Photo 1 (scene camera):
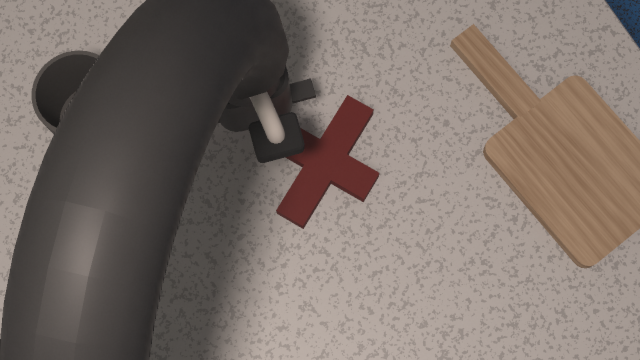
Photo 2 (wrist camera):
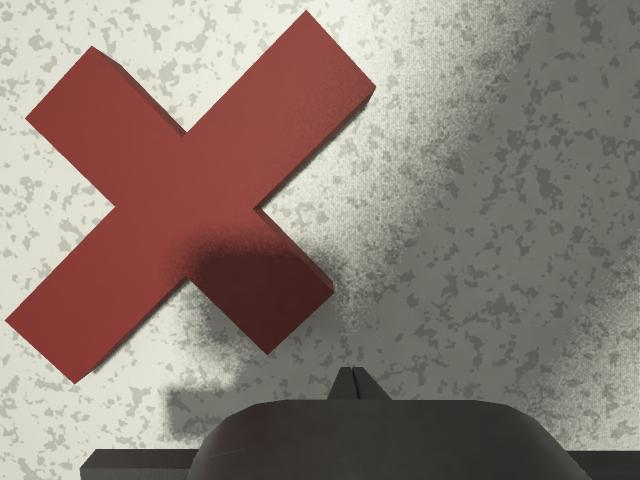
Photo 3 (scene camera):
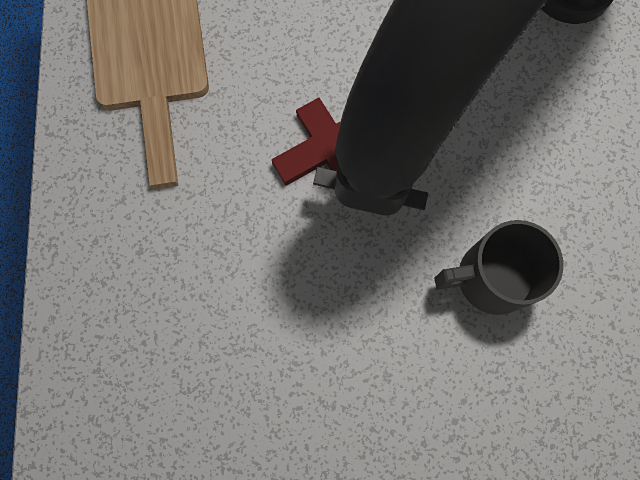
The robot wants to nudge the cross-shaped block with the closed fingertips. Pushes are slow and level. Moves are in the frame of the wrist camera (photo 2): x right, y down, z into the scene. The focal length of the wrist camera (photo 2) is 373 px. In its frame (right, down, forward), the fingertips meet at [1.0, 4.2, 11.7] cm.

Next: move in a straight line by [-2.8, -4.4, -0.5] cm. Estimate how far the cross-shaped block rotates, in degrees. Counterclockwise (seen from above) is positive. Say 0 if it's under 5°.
11
